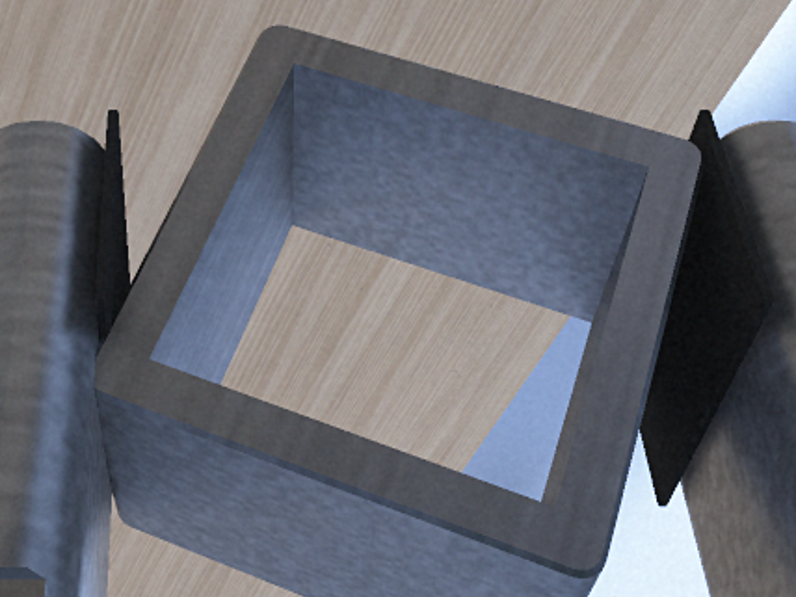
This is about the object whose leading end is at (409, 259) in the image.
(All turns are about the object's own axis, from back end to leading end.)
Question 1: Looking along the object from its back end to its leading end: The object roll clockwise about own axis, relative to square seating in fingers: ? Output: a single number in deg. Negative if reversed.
-23
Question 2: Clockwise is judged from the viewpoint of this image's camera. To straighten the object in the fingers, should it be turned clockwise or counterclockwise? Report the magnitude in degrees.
23° counterclockwise
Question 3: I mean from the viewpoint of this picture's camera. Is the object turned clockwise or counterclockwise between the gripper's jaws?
clockwise
